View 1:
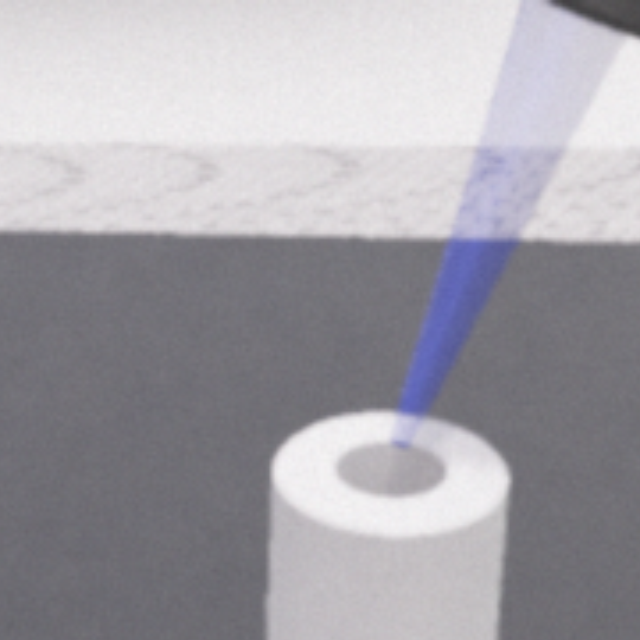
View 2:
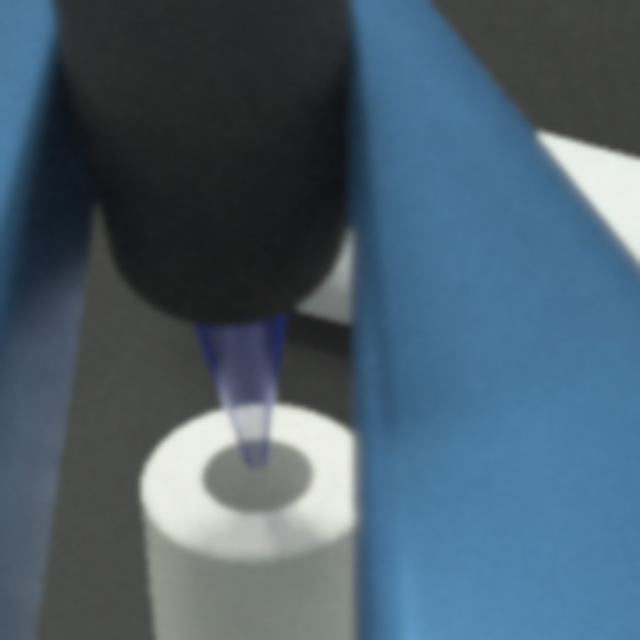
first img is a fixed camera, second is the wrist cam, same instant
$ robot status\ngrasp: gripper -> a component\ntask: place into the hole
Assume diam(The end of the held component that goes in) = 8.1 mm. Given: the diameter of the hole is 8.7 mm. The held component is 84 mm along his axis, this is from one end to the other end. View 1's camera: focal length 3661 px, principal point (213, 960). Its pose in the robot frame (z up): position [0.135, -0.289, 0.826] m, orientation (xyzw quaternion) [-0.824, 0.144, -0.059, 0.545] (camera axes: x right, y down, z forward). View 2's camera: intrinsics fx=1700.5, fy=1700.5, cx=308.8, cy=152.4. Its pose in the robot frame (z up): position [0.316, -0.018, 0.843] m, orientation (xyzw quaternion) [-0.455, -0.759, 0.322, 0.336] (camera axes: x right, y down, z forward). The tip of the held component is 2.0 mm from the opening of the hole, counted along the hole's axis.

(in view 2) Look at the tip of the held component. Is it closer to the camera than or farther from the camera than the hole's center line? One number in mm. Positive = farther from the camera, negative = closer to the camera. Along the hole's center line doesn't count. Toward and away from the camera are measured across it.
-1
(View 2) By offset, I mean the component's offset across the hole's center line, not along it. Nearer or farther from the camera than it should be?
nearer
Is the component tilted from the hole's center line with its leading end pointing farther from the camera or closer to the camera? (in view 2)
Farther
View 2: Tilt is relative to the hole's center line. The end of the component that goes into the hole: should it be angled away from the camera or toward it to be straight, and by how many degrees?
Toward the camera, 26.3°
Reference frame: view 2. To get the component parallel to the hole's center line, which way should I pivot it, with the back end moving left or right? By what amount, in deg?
1.5 deg right
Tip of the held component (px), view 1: (398, 443)
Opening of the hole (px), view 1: (390, 469)
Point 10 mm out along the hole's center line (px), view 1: (397, 351)
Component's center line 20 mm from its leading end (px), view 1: (502, 193)
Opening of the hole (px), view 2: (257, 475)
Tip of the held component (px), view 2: (256, 459)
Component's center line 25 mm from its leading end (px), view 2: (237, 300)
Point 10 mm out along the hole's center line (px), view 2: (252, 370)
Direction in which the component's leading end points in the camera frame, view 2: [0.02, 0.55, 0.83]
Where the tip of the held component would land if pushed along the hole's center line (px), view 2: (257, 480)
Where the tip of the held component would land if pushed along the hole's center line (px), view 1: (397, 467)
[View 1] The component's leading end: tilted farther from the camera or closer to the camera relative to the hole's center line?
Closer
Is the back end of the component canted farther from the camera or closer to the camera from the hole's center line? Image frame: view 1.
Farther
